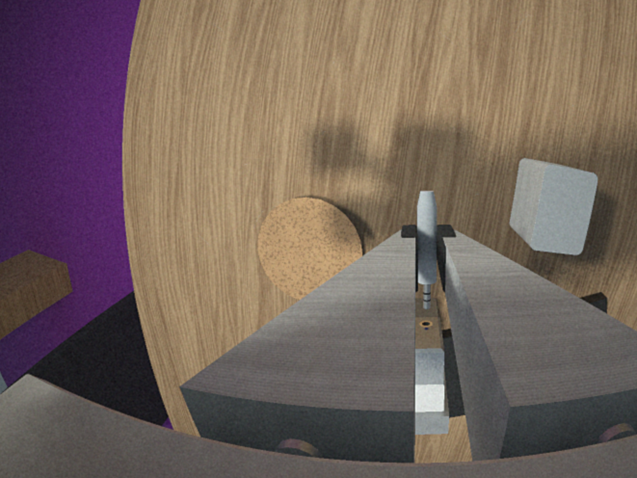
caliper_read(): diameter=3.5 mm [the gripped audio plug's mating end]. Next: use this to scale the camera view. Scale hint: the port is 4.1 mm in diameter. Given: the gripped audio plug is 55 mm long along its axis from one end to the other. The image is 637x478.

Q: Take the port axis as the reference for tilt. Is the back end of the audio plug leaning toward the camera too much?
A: No

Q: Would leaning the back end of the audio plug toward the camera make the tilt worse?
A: No

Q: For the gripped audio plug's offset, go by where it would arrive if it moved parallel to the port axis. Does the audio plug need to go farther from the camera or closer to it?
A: Farther from the camera, by 4 mm.
